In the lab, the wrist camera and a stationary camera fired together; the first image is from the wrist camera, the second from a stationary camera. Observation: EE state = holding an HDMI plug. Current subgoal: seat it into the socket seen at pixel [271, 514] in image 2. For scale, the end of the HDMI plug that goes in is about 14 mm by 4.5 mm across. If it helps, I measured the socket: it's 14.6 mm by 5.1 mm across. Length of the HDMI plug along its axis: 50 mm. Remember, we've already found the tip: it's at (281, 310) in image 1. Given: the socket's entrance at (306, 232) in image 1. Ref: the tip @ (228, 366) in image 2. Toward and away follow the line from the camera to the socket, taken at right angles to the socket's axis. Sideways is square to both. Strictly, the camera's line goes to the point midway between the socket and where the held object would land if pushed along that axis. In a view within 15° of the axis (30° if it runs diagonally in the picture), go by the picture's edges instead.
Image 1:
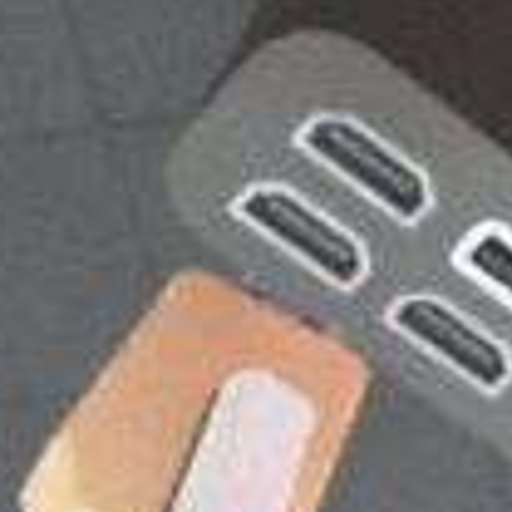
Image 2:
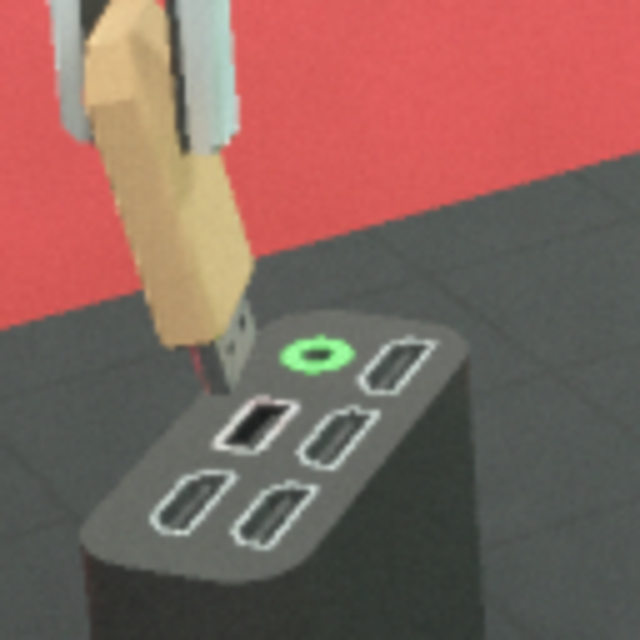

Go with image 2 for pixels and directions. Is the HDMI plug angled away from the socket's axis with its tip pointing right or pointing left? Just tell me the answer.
Right
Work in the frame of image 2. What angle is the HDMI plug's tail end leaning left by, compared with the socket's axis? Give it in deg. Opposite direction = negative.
11
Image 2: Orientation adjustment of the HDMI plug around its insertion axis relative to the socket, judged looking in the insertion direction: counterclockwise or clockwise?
clockwise
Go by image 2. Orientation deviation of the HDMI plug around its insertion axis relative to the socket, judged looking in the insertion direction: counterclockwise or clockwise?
counterclockwise
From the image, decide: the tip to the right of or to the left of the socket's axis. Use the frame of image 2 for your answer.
Left
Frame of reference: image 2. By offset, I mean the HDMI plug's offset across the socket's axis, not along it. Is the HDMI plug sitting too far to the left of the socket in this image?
Yes
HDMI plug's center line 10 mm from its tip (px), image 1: (258, 350)
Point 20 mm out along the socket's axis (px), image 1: (265, 334)
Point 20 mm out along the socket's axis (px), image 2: (260, 375)
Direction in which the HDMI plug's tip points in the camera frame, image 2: [0.27, 0.89, 0.37]
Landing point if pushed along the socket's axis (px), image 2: (241, 512)
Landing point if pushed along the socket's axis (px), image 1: (323, 206)
